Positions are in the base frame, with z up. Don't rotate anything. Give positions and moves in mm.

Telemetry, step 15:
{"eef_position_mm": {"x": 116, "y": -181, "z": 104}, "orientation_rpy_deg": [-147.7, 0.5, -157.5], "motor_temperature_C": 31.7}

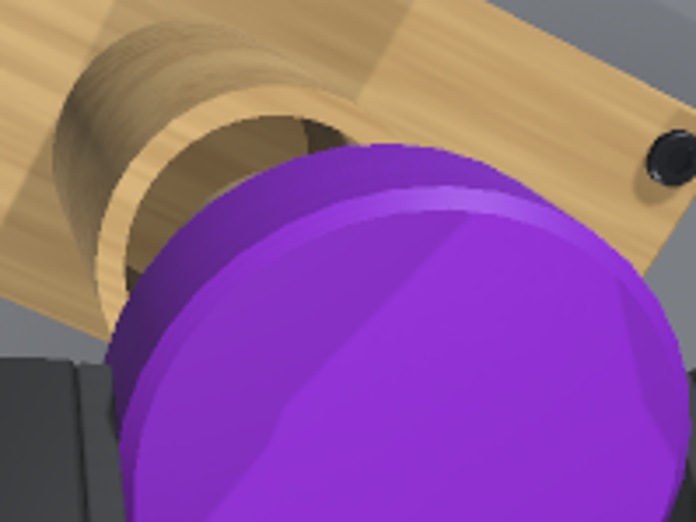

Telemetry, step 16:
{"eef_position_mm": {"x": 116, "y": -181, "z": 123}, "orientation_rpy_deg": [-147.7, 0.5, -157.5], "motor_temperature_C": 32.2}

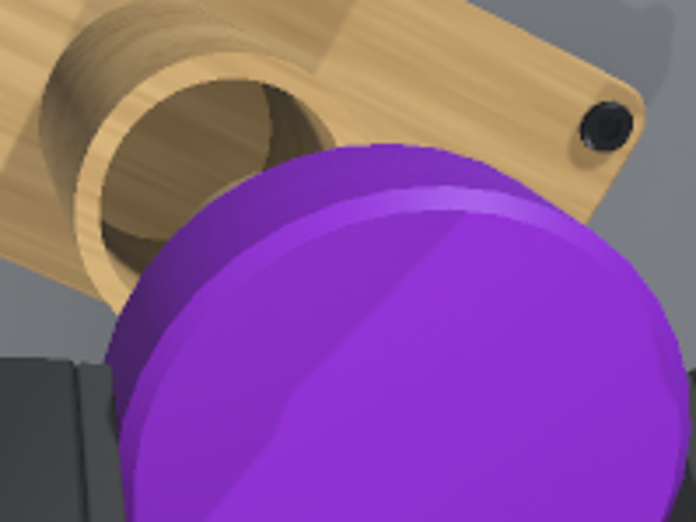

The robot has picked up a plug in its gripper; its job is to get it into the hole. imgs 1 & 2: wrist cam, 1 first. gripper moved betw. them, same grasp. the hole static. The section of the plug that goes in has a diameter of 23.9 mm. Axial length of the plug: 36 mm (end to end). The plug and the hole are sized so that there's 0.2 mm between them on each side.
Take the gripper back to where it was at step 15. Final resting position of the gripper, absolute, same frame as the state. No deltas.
{"x": 116, "y": -181, "z": 104}
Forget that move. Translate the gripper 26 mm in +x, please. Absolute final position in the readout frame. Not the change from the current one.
{"x": 142, "y": -181, "z": 123}
